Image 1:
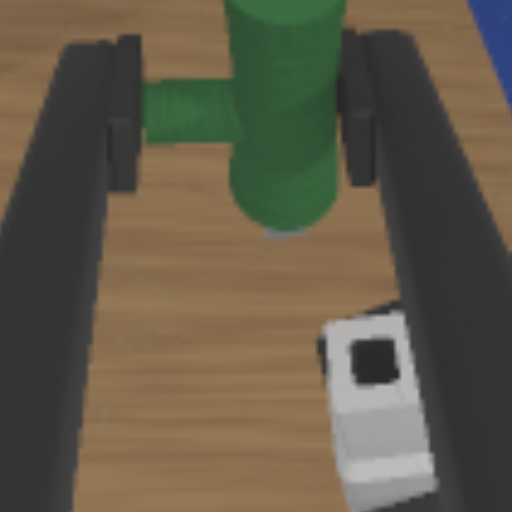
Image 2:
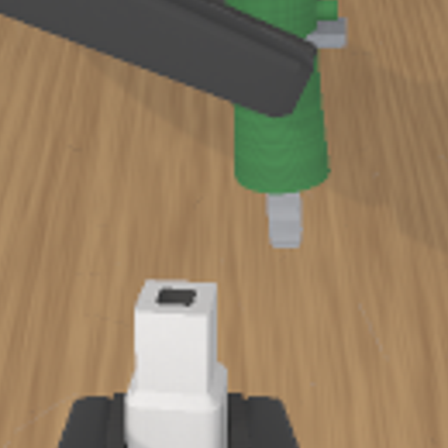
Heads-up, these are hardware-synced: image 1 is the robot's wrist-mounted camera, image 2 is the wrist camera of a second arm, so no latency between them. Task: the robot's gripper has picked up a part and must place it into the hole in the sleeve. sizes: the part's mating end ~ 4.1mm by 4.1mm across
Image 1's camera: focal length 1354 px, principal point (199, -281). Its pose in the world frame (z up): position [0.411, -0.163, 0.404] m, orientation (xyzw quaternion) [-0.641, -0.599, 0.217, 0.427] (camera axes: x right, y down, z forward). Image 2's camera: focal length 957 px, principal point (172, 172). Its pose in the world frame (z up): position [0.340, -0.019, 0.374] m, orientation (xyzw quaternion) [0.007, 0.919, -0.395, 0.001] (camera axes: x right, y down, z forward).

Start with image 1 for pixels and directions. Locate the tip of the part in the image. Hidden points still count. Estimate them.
(284, 223)
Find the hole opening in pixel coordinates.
(374, 361)
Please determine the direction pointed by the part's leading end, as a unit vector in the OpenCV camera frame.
[0.04, 0.73, 0.68]
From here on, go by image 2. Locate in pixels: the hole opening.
(176, 296)
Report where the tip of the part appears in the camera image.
(286, 241)
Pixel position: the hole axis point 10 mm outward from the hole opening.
(175, 225)
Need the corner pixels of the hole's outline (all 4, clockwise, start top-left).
(161, 288), (196, 290), (192, 305), (155, 303)
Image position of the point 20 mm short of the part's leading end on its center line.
(277, 104)
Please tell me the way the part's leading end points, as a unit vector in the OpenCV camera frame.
[0.11, 0.89, 0.44]
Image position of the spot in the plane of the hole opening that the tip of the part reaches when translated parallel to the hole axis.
(285, 278)
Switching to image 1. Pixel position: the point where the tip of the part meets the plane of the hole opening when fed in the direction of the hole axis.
(291, 249)
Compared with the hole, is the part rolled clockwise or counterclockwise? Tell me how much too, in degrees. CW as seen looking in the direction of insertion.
Unclear from this view: probably between 9° clockwise and 20° counterclockwise. I'd look again from closer, or from another side.
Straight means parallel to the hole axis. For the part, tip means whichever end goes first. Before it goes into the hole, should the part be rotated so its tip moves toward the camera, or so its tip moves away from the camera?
It should be rotated so its tip moves toward the camera.
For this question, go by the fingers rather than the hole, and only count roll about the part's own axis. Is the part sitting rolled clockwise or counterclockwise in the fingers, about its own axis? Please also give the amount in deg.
Unclear from this view: somewhere between 8° clockwise and 22° counterclockwise. A closer look or another angle would help.
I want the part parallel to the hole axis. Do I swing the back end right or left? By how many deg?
8° left
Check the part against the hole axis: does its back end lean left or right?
right
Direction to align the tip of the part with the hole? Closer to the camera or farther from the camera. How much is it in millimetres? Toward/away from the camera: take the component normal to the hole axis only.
15 mm closer
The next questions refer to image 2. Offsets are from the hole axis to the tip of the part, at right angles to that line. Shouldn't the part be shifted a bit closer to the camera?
Yes
